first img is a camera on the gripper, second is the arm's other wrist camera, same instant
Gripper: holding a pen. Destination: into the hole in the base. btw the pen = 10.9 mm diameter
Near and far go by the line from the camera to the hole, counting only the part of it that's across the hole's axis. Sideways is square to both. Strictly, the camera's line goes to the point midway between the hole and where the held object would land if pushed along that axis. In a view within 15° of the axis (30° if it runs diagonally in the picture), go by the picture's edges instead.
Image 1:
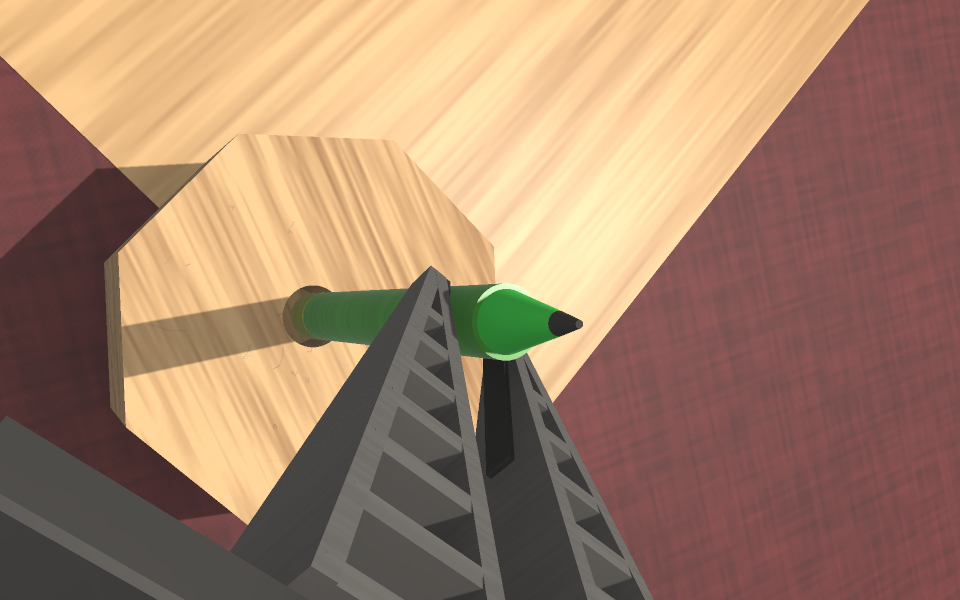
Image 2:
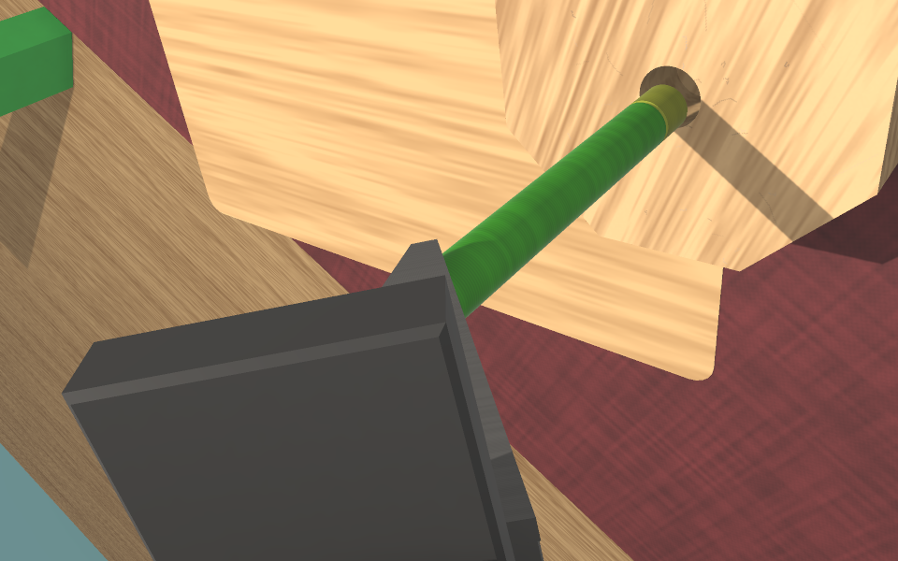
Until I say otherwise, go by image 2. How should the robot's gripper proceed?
It's lined up and straight, so guide it straight in.
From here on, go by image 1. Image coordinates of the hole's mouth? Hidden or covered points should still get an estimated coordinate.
(313, 316)
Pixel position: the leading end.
(312, 315)
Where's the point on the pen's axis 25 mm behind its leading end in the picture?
(344, 316)
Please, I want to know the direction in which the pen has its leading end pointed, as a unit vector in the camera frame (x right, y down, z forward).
[-0.44, 0.01, 0.90]
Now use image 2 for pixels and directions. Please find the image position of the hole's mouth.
(669, 97)
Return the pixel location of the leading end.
(666, 105)
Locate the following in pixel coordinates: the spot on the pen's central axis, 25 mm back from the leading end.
(614, 150)
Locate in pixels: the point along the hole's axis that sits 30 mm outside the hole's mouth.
(605, 150)
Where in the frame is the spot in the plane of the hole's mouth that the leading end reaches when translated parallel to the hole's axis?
(671, 101)
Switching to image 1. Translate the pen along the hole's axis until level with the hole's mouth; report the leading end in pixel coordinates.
(309, 315)
